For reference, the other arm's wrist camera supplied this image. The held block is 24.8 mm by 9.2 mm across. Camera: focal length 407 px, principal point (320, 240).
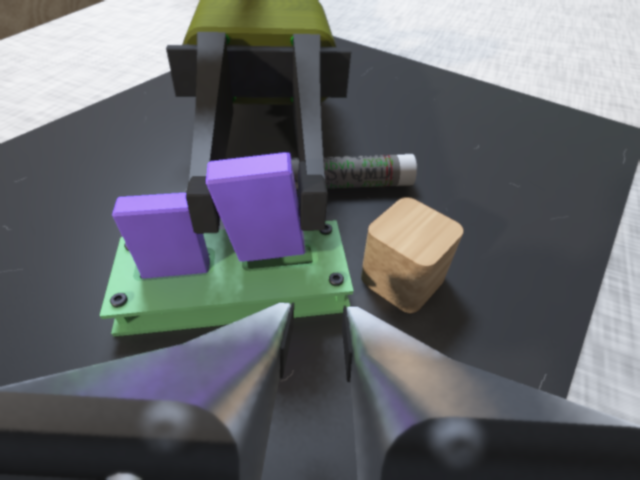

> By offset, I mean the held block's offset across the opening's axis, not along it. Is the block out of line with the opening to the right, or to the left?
left
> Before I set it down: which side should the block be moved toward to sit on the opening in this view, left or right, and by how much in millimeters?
Right, 2.7 millimeters
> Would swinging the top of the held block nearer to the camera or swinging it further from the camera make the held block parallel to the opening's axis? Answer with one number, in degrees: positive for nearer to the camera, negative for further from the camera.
-7
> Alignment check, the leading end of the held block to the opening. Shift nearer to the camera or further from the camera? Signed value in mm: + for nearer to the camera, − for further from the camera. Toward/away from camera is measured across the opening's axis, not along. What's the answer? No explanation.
-3.5
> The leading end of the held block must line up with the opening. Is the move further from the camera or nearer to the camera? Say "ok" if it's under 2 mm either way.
Further
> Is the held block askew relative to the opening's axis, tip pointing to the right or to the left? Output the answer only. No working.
Right
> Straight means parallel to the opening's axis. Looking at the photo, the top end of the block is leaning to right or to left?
left
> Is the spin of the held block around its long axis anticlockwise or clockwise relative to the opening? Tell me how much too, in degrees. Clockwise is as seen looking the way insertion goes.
Clockwise, 3 deg
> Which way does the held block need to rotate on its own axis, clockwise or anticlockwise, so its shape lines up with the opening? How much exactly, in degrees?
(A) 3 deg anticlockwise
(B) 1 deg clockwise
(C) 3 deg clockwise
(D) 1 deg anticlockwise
A
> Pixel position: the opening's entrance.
(279, 254)
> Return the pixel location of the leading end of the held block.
(272, 249)
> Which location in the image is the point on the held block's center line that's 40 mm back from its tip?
(250, 173)
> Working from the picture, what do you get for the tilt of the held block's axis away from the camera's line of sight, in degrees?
36 deg
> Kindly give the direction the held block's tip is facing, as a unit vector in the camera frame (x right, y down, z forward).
[0.07, 0.58, 0.81]
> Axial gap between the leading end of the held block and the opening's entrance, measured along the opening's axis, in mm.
7.4 mm
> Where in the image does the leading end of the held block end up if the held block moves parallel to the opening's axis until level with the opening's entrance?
(273, 261)
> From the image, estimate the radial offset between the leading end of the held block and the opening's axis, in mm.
4.4 mm
